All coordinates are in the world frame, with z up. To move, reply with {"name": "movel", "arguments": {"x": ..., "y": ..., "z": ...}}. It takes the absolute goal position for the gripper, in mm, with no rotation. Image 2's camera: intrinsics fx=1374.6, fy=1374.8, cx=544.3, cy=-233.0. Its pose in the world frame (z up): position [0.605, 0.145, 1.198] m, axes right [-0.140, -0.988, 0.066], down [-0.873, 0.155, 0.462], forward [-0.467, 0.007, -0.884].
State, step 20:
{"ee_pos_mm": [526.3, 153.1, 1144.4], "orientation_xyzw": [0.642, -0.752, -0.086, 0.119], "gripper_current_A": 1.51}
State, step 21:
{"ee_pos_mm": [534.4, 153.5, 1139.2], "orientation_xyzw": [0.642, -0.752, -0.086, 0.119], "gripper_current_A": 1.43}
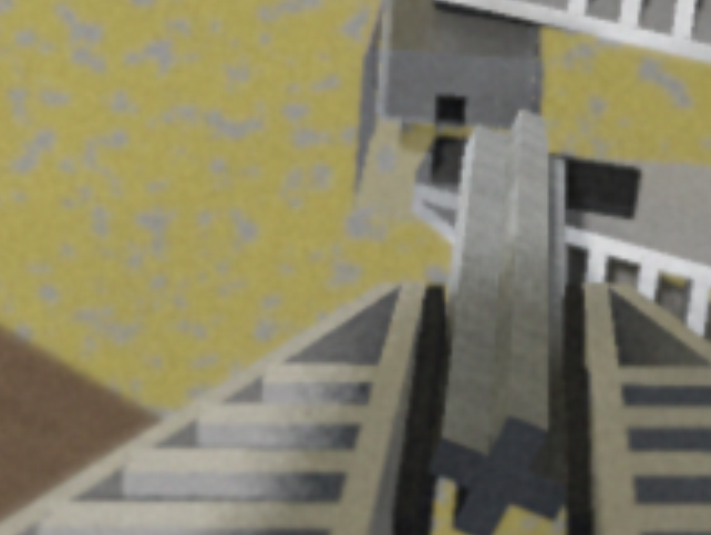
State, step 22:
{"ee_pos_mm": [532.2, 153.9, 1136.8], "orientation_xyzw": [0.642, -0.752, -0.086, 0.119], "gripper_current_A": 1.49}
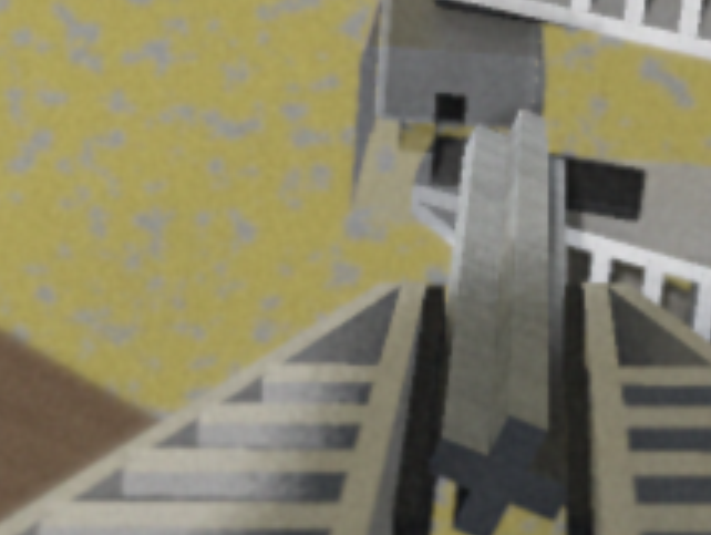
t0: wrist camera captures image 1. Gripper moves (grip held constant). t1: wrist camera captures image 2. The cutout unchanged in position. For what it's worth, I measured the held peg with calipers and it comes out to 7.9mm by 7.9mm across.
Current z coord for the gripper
1136.8 mm

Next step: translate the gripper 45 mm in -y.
{"name": "movel", "arguments": {"x": 532.2, "y": 108.9, "z": 1136.8}}

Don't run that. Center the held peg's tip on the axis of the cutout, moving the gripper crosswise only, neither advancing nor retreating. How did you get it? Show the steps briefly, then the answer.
Now at [532.2, 153.9, 1136.8]
Move by [1.6, 5.4, -0.5]
x: 532.2 + 1.6 = 533.8
y: 153.9 + 5.4 = 159.3
z: 1136.8 - 0.5 = 1136.3
Final answer: {"name": "movel", "arguments": {"x": 533.8, "y": 159.3, "z": 1136.3}}

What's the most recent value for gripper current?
1.49 A
